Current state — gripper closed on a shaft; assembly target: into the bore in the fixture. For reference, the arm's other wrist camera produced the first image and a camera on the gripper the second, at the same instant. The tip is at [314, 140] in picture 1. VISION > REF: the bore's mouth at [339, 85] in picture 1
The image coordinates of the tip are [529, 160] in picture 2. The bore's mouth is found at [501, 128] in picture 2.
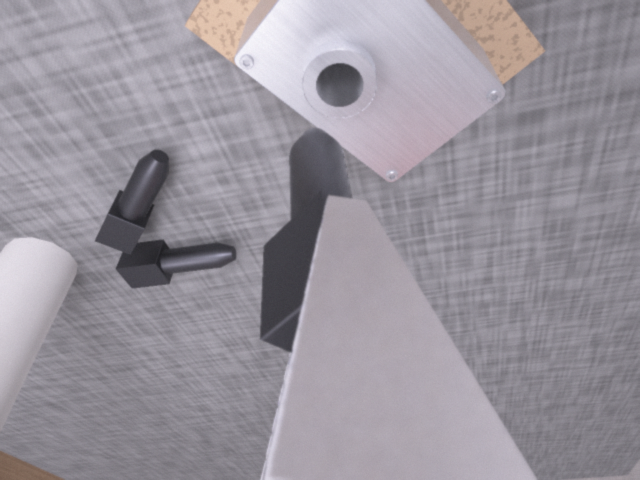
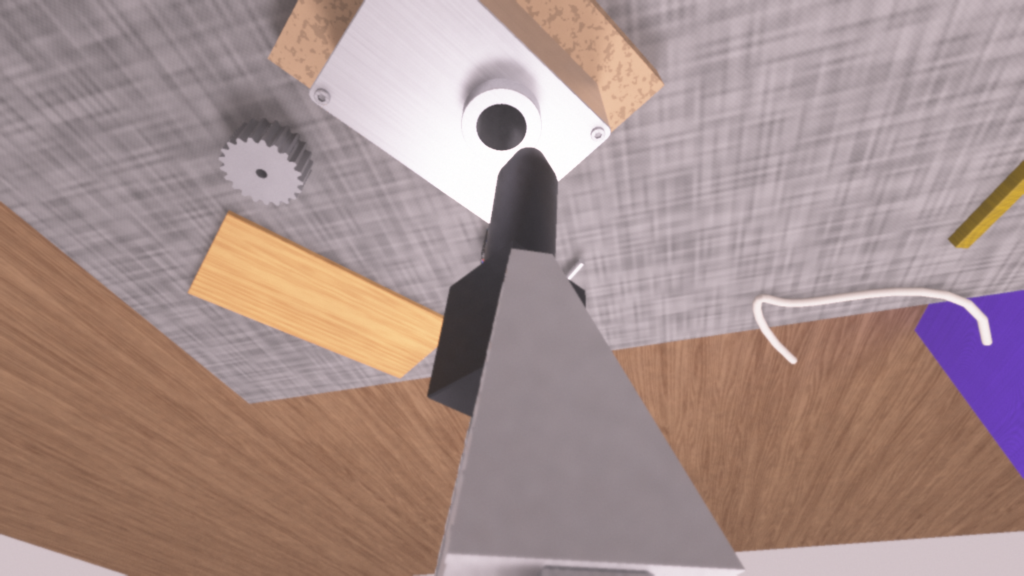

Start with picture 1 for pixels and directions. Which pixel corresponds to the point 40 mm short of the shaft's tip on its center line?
[321, 199]
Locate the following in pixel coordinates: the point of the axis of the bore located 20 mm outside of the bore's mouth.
[340, 108]
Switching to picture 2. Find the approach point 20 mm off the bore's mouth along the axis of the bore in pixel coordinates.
[500, 153]
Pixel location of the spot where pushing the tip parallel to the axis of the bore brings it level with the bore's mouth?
[527, 115]
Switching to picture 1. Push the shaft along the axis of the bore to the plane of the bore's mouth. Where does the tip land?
[316, 97]
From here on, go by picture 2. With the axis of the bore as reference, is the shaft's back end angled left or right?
Left
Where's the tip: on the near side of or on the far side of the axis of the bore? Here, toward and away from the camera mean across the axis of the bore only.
Near side
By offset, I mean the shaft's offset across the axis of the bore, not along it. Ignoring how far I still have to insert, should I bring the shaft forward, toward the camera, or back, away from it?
I should bring it back.
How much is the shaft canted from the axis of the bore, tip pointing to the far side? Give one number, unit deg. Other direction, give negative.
-4
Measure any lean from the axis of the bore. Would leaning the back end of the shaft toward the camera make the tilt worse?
No
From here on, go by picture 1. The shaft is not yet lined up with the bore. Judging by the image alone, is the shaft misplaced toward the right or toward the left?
Toward the left
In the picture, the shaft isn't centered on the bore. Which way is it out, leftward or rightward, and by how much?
Leftward, 10.7 mm
